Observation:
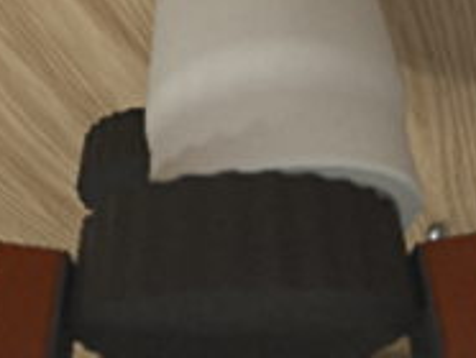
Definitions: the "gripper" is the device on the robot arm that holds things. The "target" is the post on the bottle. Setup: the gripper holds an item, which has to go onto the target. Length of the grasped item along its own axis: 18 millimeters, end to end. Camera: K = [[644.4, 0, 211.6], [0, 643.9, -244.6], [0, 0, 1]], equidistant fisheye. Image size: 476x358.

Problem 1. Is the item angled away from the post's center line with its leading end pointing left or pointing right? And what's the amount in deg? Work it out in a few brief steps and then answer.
Leading end at x=241, y=245
10 mm back along its center line: x=242, y=298
If it were straight, that would be at x=242, y=298
The difference has a component of 0.0 px left
At about 6.53 px/mm, that's 0.0 / 6.53 = 0.0 mm
Its rear end leans asin(0.0 / 10) = 0° that way
Answer: 0°
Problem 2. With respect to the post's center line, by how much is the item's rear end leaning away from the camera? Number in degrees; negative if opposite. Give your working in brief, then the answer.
If it were straight, the item would be seen about 65° from end-on
It's seen about 65° from end-on
Its rear end leans 65 - 65 = 0°
Answer: 0
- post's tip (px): x=286, y=231
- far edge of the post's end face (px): x=286, y=277
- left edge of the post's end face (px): x=153, y=236
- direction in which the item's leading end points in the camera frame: [0.00, -0.37, 0.93]
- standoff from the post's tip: 2.4 mm
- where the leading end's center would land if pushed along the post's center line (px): x=240, y=233
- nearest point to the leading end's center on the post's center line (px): x=287, y=243
